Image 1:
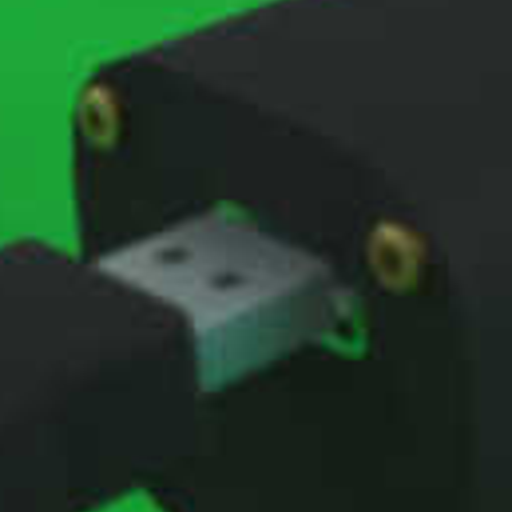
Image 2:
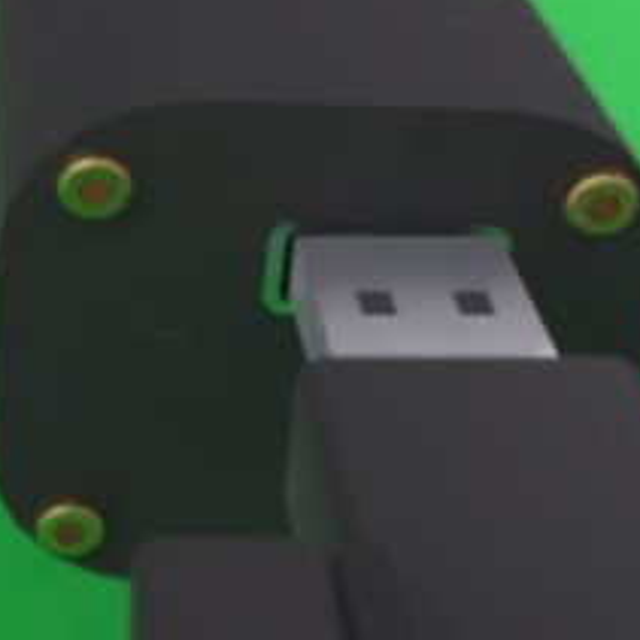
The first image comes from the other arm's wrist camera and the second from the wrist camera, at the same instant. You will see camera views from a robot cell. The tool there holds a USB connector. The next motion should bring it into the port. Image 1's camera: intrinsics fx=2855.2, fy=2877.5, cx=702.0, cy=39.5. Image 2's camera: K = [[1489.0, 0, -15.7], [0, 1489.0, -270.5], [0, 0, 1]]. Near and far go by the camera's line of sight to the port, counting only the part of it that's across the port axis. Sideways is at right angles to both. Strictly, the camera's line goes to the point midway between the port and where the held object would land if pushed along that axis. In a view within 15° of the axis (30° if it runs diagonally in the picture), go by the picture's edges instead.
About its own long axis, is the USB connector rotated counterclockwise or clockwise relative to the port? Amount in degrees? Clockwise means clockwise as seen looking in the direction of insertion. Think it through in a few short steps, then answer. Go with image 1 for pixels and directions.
Across its leading end, its midline runs from (272, 235) to (279, 300)
Matched to the port, that would run from (273, 236) to (278, 299)
So it's rolled about 2° counterclockwise
Final answer: 2° counterclockwise

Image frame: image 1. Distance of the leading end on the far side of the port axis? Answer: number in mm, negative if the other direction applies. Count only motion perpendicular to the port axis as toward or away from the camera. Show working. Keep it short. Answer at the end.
Image 1: leading end at (276, 268), port at (289, 278)
Image 2: leading end at (394, 265), port at (385, 270)
Let g be the gap along the axis, d the offset away from image 1's camera, and s the offset downward in image 1
s ≈ -0.9 mm
In image 1 it looks 0.5 mm out along the axis: 0.84 g + 0.54 d = 0.5
In image 2 it looks 0.5 mm across the axis (right is positive): -0.99 d + 0.17 s = 0.5
Solving: g = 1.0 mm, d = -0.7 mm
Final answer: -0.7

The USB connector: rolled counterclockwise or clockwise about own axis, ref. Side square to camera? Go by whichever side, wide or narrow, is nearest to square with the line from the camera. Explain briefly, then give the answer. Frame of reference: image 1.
Across its leading end, its midline runs from (272, 235) to (279, 300)
Square to the camera, that would run from (261, 235) to (291, 301)
So it's rolled about 32° clockwise
Final answer: Clockwise

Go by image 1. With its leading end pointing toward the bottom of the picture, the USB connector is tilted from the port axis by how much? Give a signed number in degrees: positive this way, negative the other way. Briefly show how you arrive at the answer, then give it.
Leading end at (276, 268)
10 mm back along its center line: (147, 328)
If it were straight, that would be at (147, 326)
The difference has a component of 1.4 px toward the bottom of the picture
At about 16.66 px/mm, that's 1.4 / 16.66 = 0.1 mm
Its back end leans asin(0.1 / 10) = 1° that way, so its leading end points toward the top of the picture
Final answer: -1
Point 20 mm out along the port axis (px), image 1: (23, 400)
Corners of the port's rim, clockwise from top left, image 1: (224, 213), (351, 275), (356, 346), (230, 281)
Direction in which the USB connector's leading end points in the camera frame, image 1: [0.68, -0.31, 0.67]
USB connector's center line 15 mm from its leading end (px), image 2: (472, 475)
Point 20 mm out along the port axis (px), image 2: (494, 560)
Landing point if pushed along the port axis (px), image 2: (389, 253)
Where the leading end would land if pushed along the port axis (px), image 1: (288, 262)

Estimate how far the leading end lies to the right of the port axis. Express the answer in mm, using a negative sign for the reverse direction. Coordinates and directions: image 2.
0.5
